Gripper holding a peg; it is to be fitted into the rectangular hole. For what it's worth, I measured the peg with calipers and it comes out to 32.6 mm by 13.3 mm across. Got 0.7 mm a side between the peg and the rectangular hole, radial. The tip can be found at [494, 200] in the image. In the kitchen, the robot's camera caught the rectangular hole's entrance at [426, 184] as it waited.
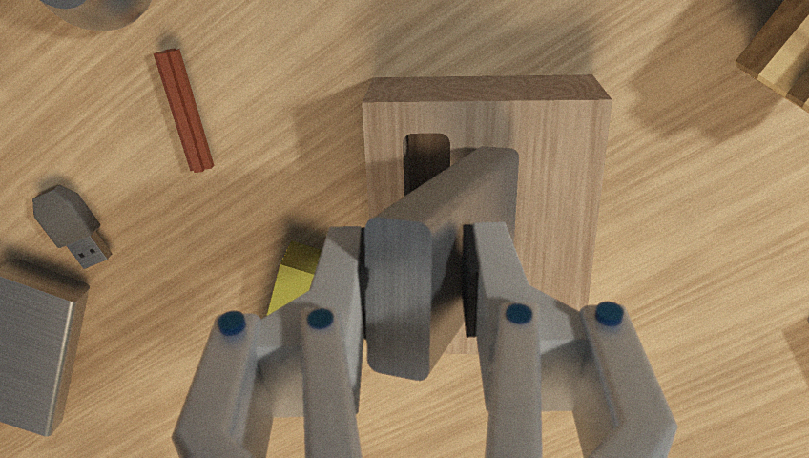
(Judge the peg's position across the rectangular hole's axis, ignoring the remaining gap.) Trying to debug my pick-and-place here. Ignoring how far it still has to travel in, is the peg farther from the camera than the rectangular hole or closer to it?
Farther
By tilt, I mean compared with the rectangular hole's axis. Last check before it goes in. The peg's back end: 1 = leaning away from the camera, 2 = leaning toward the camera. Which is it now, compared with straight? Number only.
2
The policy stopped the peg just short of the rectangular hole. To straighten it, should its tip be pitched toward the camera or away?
Its tip should be pitched toward the camera.
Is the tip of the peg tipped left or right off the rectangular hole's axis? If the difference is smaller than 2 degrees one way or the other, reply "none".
Right
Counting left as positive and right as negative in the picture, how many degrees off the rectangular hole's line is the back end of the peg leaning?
16°
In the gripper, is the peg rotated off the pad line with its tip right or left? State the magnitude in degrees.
20 degrees right
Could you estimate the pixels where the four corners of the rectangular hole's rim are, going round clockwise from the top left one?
[402, 133], [450, 133], [450, 232], [405, 232]
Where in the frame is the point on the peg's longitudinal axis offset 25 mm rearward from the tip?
[472, 223]
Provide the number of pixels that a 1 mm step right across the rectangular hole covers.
3.2
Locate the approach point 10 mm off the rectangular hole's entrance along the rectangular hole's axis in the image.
[425, 197]
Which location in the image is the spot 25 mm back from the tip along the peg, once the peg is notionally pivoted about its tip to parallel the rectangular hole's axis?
[499, 240]
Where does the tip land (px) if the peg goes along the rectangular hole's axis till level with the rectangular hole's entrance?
[492, 188]
